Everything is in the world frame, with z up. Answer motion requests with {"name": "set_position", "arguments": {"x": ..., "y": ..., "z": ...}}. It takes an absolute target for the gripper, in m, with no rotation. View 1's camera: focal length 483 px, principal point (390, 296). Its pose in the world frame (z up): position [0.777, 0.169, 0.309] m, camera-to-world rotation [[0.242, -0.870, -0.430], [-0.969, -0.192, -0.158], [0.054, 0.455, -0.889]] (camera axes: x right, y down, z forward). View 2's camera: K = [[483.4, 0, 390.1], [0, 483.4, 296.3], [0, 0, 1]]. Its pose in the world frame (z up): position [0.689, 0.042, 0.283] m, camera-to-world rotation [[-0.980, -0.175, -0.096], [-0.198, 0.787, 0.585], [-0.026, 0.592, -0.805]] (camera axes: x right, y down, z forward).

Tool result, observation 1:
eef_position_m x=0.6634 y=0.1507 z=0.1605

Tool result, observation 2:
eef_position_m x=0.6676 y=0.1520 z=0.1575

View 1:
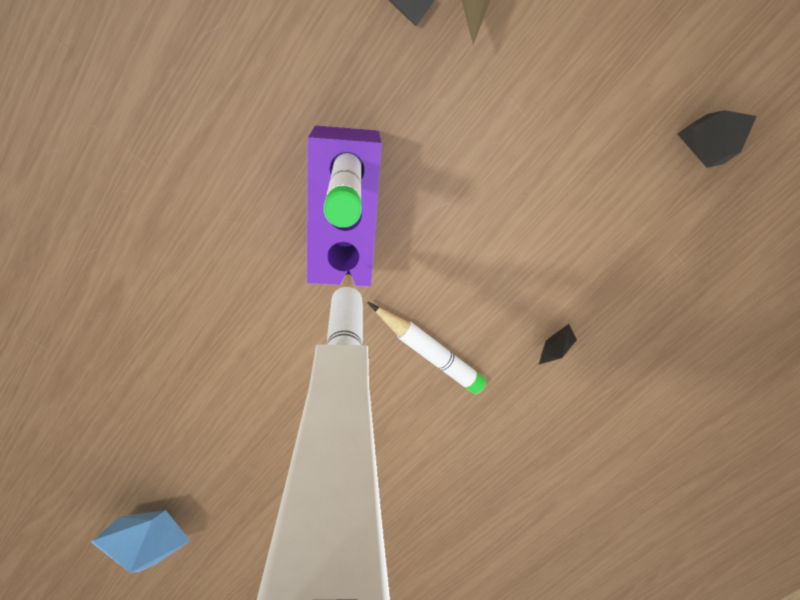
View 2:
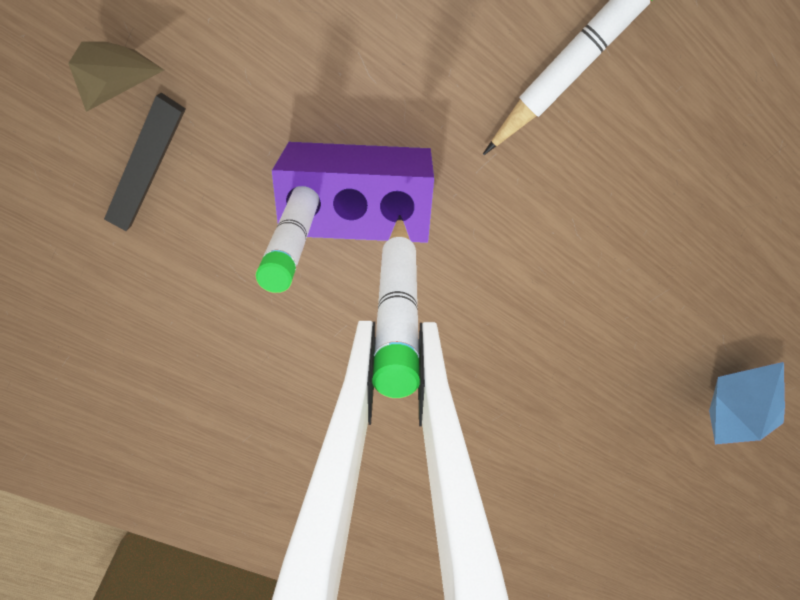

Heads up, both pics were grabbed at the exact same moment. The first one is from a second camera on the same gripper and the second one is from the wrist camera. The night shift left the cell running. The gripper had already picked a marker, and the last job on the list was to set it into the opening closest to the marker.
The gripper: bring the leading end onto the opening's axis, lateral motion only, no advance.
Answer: {"name": "set_position", "arguments": {"x": 0.6685, "y": 0.1557, "z": 0.1575}}
